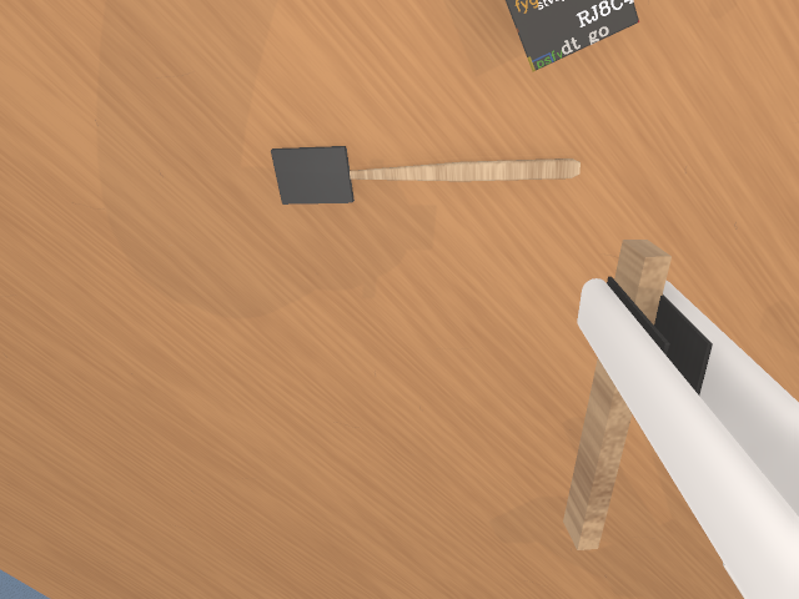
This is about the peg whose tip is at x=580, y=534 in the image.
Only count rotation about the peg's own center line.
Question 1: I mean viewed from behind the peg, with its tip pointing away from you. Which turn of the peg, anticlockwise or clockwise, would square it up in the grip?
Clockwise

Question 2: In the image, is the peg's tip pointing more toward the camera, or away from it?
Away

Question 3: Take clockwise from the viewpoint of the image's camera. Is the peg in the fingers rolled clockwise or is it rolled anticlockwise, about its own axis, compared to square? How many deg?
Anticlockwise, 7°
